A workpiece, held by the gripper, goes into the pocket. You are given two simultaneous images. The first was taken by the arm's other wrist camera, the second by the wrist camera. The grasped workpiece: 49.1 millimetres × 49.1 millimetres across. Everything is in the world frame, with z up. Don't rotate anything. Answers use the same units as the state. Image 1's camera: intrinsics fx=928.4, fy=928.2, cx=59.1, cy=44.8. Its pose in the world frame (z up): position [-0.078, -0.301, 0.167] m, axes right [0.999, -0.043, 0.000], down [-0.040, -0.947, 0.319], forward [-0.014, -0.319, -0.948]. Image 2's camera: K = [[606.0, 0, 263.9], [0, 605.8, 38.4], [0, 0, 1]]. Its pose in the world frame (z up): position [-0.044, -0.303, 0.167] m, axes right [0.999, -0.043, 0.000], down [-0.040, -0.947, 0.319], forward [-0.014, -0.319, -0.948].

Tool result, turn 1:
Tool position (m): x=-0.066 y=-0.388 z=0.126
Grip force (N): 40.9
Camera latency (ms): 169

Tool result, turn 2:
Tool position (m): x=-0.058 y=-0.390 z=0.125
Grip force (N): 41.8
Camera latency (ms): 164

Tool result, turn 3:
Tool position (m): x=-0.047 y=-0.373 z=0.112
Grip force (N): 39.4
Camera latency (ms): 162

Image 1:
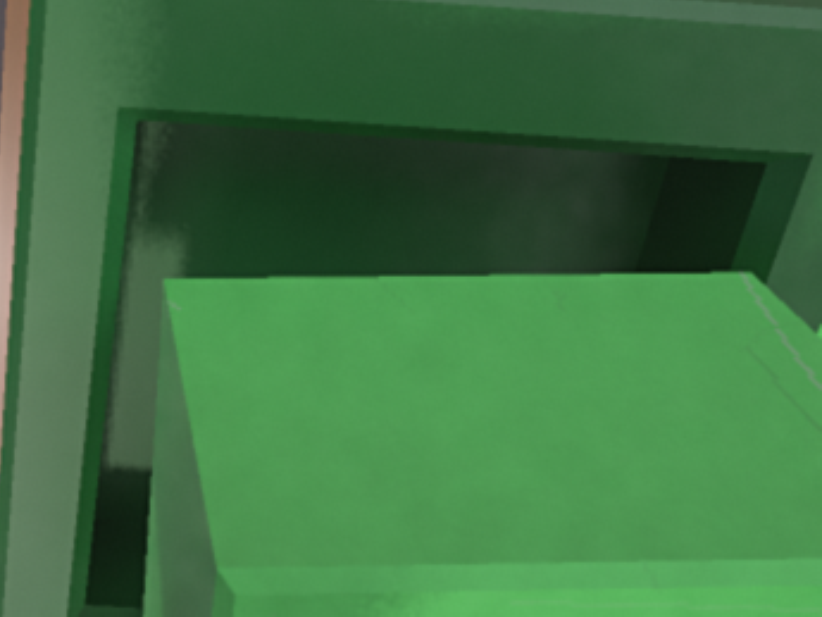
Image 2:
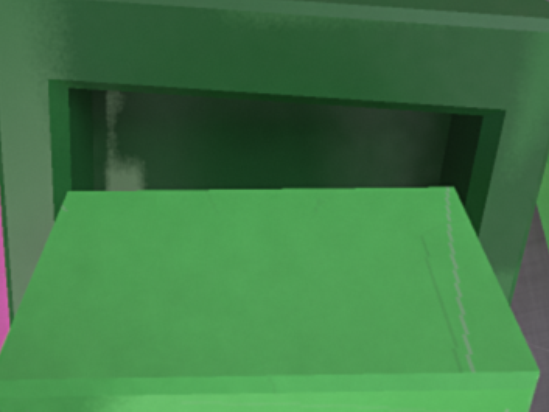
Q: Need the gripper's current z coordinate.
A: 0.112 m
